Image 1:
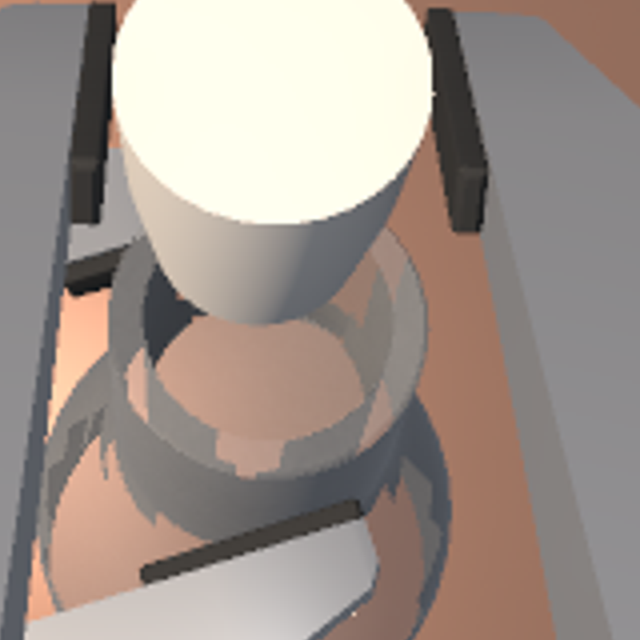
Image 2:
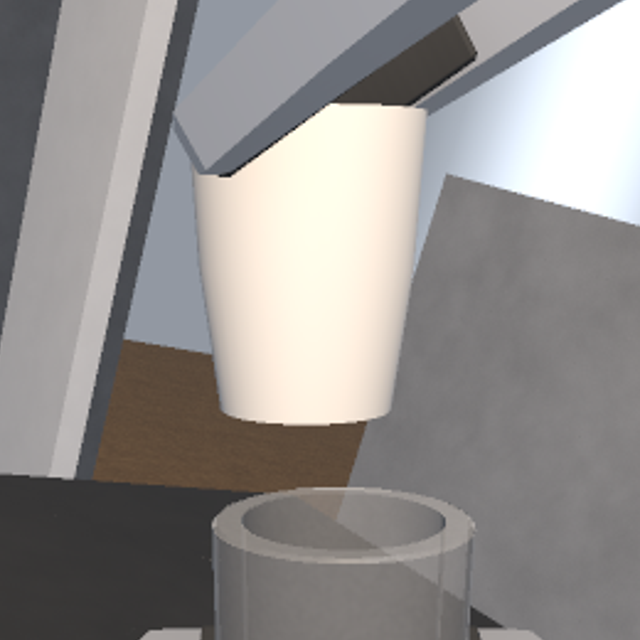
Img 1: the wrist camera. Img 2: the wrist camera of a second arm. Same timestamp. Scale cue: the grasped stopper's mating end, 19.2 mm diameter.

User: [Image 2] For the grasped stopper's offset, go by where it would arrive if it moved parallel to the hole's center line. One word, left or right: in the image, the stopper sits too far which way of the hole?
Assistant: left
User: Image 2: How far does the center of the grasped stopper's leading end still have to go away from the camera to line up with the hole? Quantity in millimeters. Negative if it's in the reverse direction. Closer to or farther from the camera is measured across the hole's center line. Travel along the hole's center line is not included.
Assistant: 0
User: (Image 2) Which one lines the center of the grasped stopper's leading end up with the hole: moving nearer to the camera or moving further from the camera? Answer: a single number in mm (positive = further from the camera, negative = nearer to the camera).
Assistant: 0
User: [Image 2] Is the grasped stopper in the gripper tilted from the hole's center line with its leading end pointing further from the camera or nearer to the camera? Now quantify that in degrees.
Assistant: 0.0°
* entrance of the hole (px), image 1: (268, 316)
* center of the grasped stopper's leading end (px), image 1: (257, 224)
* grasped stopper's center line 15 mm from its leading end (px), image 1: (265, 140)
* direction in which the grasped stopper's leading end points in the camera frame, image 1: [-0.01, 0.47, 0.88]
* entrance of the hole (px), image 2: (343, 519)
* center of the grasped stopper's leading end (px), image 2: (305, 407)
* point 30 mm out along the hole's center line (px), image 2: (349, 184)
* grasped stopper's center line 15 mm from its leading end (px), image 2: (306, 236)
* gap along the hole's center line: 11 mm
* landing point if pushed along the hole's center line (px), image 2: (305, 519)
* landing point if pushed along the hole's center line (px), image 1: (251, 275)
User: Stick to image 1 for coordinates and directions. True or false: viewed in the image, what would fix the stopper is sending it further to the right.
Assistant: True
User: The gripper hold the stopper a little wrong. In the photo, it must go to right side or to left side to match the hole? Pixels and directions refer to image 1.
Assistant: Right side
